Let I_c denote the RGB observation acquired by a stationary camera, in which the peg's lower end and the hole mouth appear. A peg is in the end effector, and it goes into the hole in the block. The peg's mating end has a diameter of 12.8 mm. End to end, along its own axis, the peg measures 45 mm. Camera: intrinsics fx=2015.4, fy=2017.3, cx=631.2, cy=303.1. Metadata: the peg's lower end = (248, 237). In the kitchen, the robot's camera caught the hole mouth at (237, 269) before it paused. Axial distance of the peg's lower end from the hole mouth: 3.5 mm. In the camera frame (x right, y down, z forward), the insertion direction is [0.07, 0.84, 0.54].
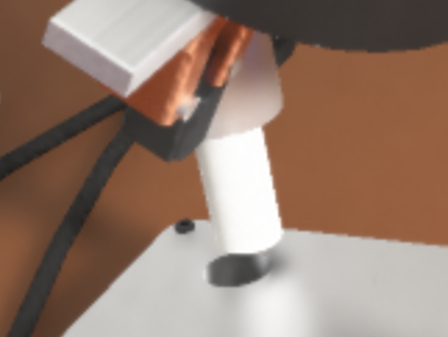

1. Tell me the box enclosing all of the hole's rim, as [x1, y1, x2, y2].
[203, 251, 271, 287]
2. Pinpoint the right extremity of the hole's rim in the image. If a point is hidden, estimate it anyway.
(271, 262)
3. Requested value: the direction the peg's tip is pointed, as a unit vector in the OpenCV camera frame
[0.08, 0.85, 0.53]
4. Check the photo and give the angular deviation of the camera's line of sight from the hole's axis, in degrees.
60.1
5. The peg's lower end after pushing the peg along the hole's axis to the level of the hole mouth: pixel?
(251, 252)
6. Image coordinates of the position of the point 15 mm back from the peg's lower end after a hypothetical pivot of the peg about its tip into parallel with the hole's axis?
(235, 169)
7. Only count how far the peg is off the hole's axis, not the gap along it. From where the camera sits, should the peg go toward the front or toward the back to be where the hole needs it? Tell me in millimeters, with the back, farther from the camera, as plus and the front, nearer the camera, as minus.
-5.3 mm
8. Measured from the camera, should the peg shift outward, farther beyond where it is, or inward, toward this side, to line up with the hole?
Inward
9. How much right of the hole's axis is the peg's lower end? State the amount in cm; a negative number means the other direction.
0.34
